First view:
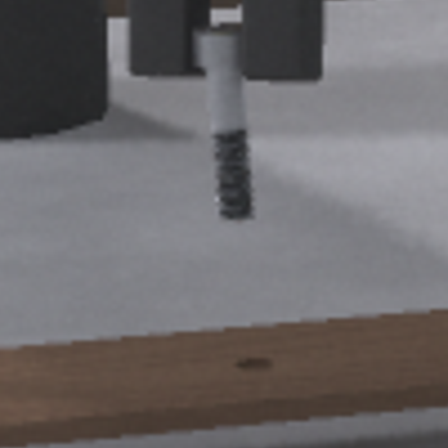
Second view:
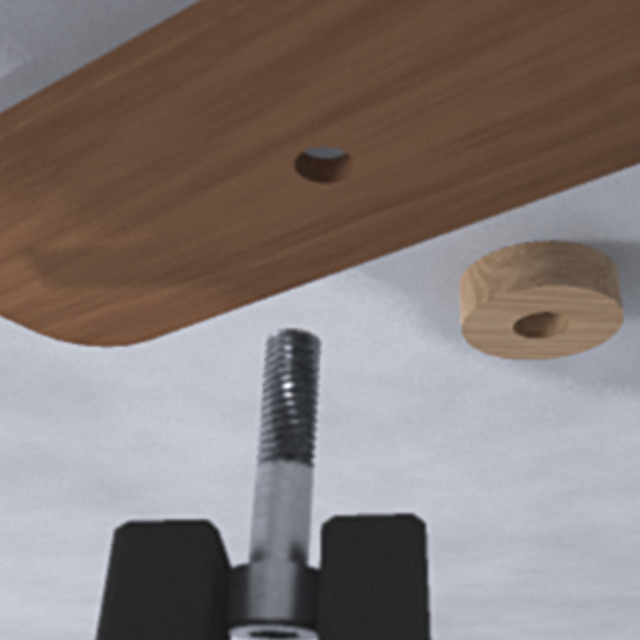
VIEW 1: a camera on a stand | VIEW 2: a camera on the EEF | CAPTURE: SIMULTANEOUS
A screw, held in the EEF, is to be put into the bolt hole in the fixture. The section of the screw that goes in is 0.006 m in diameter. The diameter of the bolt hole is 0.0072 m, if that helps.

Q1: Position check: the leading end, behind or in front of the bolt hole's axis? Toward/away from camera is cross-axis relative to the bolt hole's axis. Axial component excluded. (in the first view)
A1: Behind

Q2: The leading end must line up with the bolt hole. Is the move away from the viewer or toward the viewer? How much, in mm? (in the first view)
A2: Toward, 2.3 mm

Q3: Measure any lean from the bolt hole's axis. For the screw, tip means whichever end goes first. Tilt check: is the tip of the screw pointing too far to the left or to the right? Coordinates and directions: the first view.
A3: right
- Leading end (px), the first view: (236, 217)
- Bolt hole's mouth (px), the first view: (257, 364)
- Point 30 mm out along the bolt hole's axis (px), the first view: (249, 180)
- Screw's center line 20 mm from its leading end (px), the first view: (226, 93)
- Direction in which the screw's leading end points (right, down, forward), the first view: [0.05, 0.95, 0.31]
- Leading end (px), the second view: (294, 340)
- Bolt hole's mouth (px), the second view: (324, 165)
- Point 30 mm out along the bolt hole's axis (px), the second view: (321, 400)
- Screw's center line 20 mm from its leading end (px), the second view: (281, 525)
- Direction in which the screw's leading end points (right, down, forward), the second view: [0.02, -0.88, 0.47]
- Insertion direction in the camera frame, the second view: [-0.02, -0.88, 0.47]
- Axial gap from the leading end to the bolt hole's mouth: 23.5 mm
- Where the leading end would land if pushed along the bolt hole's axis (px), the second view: (299, 159)
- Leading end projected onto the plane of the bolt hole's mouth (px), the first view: (242, 361)

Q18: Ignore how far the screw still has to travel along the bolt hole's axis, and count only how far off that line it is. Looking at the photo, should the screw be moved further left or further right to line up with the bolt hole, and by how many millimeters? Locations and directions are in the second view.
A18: Further right, 3.0 mm

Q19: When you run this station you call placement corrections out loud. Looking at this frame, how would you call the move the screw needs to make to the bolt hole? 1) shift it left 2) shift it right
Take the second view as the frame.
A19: 2

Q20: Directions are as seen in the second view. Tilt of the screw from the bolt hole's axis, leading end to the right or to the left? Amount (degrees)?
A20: Right, 2°

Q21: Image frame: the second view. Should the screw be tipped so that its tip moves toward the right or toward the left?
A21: Its tip should move toward the left.
